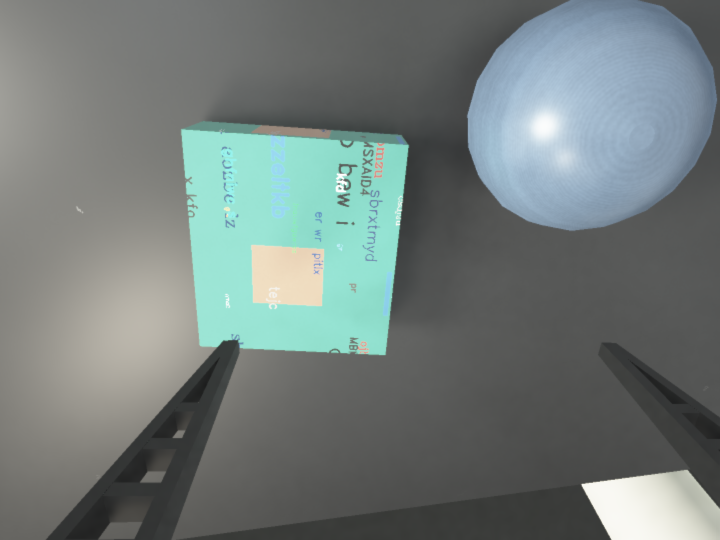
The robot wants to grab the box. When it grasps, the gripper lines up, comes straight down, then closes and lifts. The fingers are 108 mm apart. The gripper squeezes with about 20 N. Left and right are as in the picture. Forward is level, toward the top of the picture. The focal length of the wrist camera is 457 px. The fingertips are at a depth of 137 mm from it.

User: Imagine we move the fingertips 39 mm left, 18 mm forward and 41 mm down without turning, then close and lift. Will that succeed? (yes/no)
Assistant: yes
